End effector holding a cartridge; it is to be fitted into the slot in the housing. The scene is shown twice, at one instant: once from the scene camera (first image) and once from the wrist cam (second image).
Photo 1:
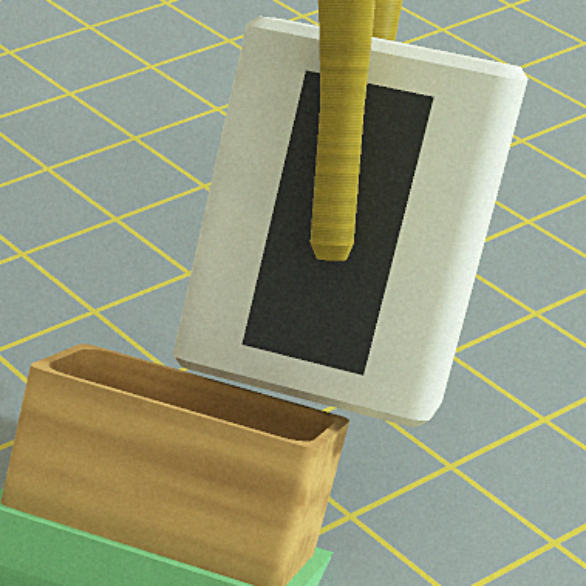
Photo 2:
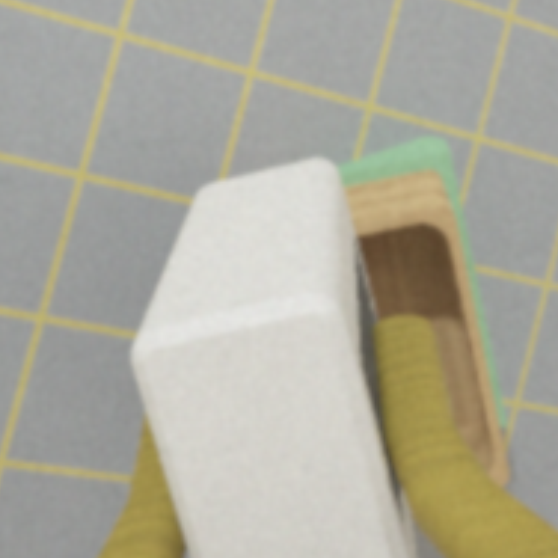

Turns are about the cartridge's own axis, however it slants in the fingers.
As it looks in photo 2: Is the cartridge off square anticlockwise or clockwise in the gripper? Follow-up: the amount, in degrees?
Clockwise, 2 degrees

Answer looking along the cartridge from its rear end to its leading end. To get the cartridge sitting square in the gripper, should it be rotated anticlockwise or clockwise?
Anticlockwise

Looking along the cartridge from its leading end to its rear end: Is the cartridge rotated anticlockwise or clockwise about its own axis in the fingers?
Anticlockwise
